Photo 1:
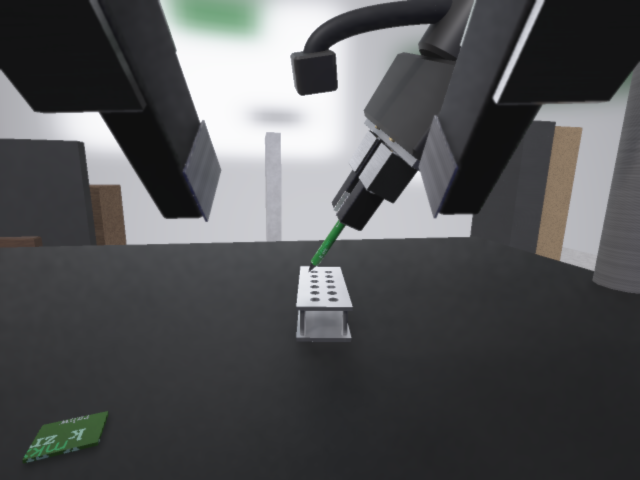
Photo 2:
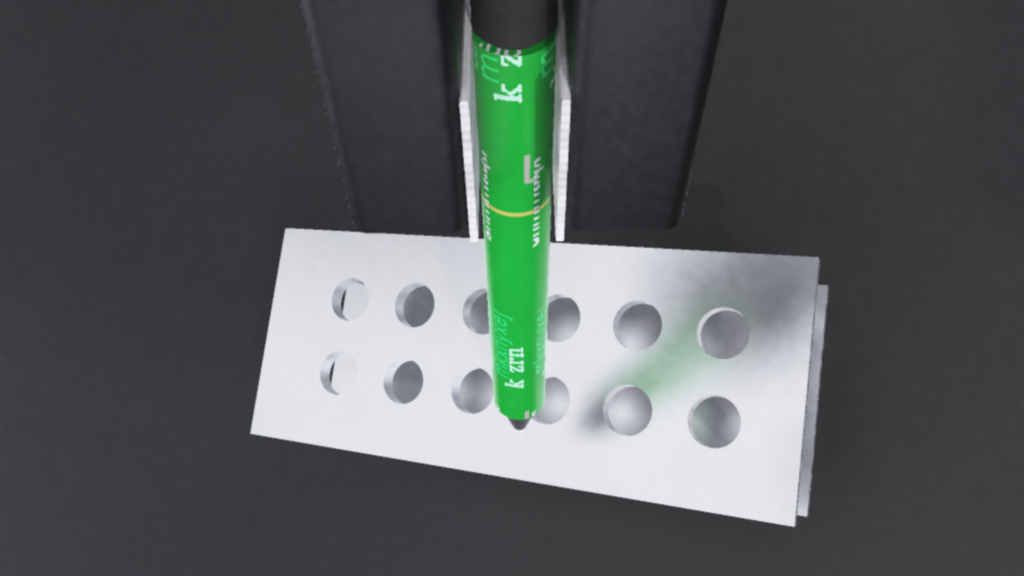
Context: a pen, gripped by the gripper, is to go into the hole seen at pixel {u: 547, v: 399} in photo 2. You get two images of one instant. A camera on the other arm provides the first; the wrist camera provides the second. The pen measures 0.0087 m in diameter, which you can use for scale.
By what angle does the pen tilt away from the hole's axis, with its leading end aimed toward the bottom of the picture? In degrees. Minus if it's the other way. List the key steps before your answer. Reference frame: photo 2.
Leading end at (519, 432)
50 mm back along its center line: (517, 259)
If it were straight, that would be at (376, 422)
The difference has a component of 179.7 px toward the top of the picture
At about 7.52 px/mm, that's 179.7 / 7.52 = 23.9 mm
Its back end leans asin(23.9 / 50) = 29° that way, so its leading end points toward the bottom of the picture
Final answer: +29
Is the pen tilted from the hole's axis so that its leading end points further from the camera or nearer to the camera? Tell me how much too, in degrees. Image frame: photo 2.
18° further
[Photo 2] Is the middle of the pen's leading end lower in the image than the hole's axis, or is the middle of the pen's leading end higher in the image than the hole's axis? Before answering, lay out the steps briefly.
Leading end at (519, 432), hole at (547, 399)
Gap along the axis ≈ 15.4 mm
Pushed straight in, it lands at (548, 434)
Its miss has a component of 33.8 px toward the bottom of the picture
Scale that way ≈ 5.11 px/mm
Offset = 33.8 / 5.11 = 6.6 mm
Final answer: Lower
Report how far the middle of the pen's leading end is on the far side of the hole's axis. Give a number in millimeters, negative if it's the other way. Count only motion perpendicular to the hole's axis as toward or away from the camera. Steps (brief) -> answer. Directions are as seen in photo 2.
Photo 2: leading end at (519, 432), hole at (547, 399)
Photo 1: leading end at (308, 272), hole at (314, 286)
Let g be the gap along the axis, d the offset away from photo 2's camera, and s the offset downward in photo 2
s ≈ 6.6 mm
In photo 2 it looks 3.9 mm out along the axis: 0.35 g + 0.94 d - 0.05 s = 3.9
In photo 1 it looks 14.0 mm out along the axis: 0.94 g + 0.34 d - 0.01 s = 14.0
Solving: g = 15.4 mm, d = -1.2 mm
Final answer: -1.2
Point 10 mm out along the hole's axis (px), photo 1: (314, 277)
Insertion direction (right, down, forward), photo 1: [-0.02, 0.98, 0.20]
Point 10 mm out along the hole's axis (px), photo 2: (528, 396)
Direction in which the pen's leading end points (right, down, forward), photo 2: [0.02, 0.60, 0.80]
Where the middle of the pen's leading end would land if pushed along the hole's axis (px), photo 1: (308, 287)
